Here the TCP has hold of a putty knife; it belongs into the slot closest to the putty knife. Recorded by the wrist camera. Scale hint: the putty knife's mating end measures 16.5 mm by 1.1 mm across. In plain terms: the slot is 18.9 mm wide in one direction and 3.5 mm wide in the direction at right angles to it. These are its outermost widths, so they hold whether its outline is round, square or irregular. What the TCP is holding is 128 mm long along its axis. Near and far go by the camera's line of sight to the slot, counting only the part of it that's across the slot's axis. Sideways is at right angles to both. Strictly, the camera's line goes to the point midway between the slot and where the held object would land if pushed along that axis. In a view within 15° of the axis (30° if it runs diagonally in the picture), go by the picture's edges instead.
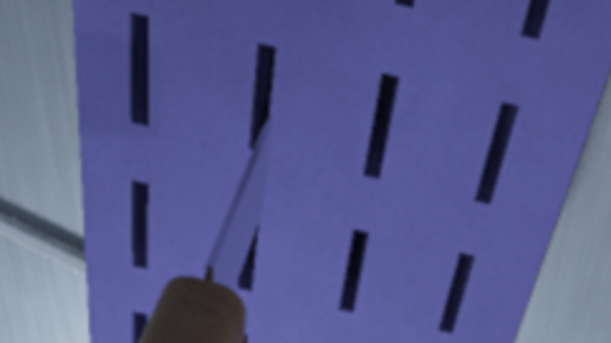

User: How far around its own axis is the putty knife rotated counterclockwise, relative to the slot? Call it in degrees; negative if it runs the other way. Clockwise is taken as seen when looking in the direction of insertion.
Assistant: -1

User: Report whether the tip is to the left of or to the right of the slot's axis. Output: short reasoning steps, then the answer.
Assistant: Tip at (266, 160), slot at (261, 100)
Gap along the axis ≈ 20.6 mm
Pushed straight in, it lands at (280, 117)
Its miss has a component of 23.1 px right
Scale that way ≈ 5.44 px/mm
Offset = 23.1 / 5.44 = 4.2 mm
Final answer: right

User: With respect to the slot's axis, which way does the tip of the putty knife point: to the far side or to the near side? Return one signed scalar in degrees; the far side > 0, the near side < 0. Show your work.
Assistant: If it were straight, the putty knife would be seen about 23° from end-on
It's seen about 28° from end-on
Its tail end leans 28 - 23 = 5° to the far side, so its tip points to the near side
Final answer: -5

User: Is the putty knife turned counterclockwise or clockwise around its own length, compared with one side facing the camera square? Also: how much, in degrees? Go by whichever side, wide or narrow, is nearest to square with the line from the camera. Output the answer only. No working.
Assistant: counterclockwise, 14 degrees

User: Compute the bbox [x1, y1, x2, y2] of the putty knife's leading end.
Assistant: [261, 117, 273, 200]

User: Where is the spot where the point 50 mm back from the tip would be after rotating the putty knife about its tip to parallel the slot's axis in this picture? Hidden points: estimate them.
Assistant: (222, 302)

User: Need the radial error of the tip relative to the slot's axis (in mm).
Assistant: 4.4 mm
